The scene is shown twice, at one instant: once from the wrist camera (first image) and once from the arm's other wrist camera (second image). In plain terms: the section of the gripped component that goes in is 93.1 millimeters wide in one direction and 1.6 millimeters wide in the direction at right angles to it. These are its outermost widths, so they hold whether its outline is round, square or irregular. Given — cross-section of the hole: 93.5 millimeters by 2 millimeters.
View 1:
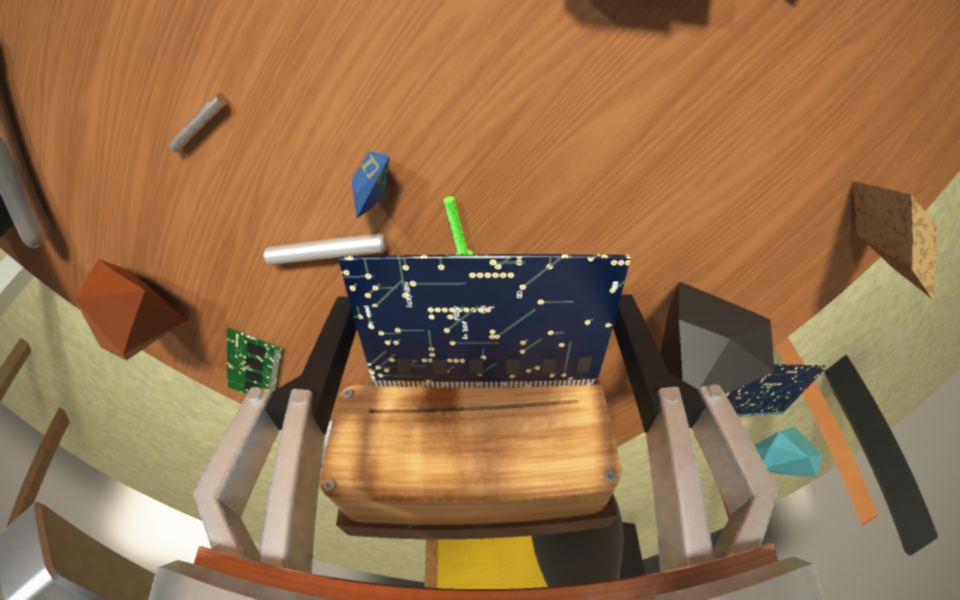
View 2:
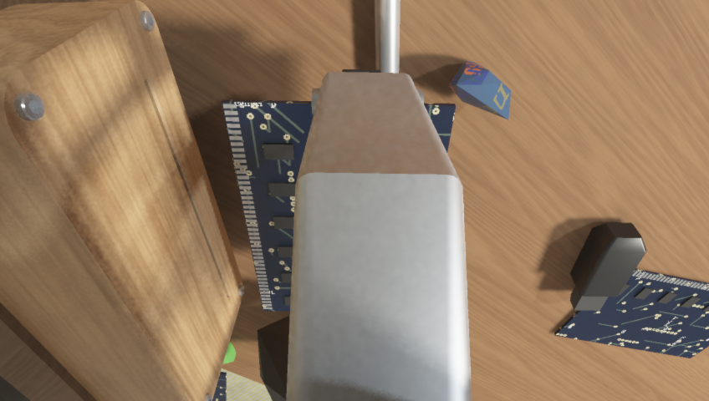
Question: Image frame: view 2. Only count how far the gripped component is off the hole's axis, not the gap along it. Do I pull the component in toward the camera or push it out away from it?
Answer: Pull it in toward the camera, 4 mm.
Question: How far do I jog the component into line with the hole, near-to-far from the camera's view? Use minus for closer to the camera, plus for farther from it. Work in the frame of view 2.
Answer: -4 mm
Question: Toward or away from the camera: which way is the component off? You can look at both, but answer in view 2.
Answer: Away from the camera
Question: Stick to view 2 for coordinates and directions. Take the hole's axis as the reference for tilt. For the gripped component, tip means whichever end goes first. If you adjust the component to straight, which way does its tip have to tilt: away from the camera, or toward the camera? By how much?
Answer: Away from the camera, 3 degrees
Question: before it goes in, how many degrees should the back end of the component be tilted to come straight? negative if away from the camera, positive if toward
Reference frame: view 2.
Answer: +3°
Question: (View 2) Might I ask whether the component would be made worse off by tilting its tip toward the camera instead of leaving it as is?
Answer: Yes
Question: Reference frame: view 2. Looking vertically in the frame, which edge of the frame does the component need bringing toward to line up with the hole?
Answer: The top edge
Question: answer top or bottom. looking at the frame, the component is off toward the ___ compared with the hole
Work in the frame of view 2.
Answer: bottom
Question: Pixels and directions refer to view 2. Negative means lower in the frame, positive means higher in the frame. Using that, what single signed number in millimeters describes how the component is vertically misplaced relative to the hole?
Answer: -5 mm
